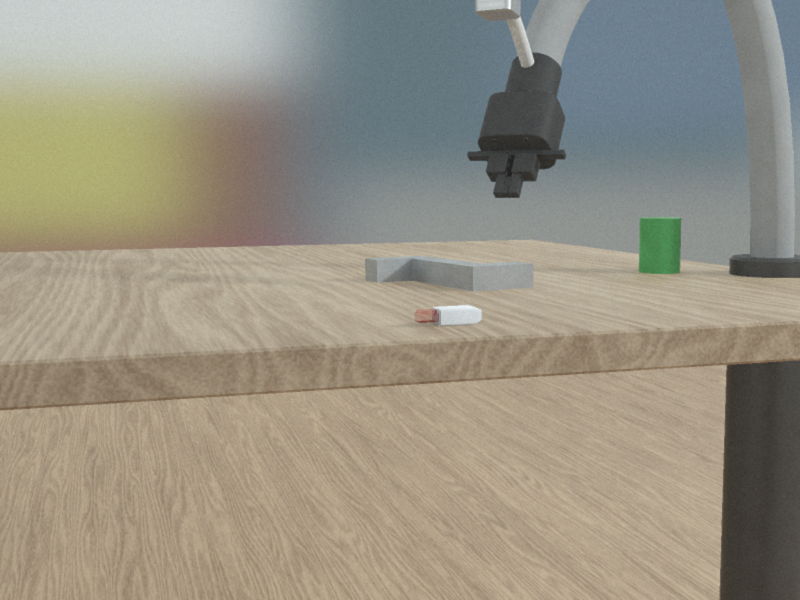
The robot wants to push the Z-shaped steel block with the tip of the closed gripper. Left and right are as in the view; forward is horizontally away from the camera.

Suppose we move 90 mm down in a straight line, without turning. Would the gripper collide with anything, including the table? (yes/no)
yes
